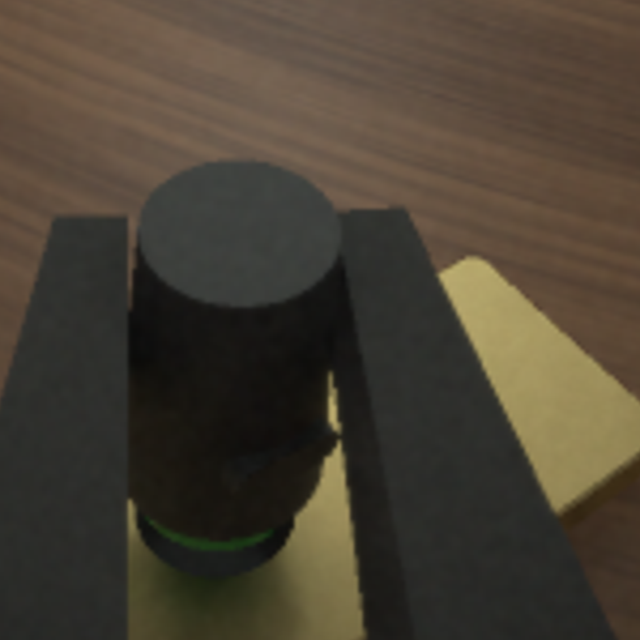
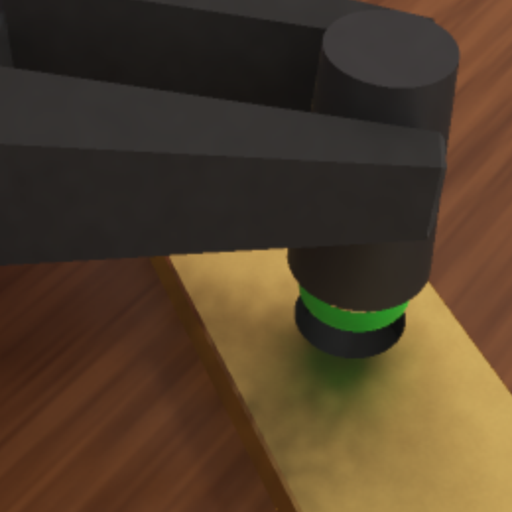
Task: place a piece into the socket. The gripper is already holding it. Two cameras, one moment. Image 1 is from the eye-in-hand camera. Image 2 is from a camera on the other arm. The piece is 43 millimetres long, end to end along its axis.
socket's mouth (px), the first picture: (215, 510)
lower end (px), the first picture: (216, 487)
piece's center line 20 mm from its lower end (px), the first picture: (225, 386)
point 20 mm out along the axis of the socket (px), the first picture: (225, 415)
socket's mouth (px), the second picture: (349, 314)
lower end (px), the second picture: (354, 291)
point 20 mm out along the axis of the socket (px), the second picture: (364, 220)
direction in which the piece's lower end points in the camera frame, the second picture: [-0.07, 0.69, 0.72]
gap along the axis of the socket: 5 mm
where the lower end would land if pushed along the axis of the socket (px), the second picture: (350, 314)
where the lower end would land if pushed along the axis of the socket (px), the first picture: (213, 509)
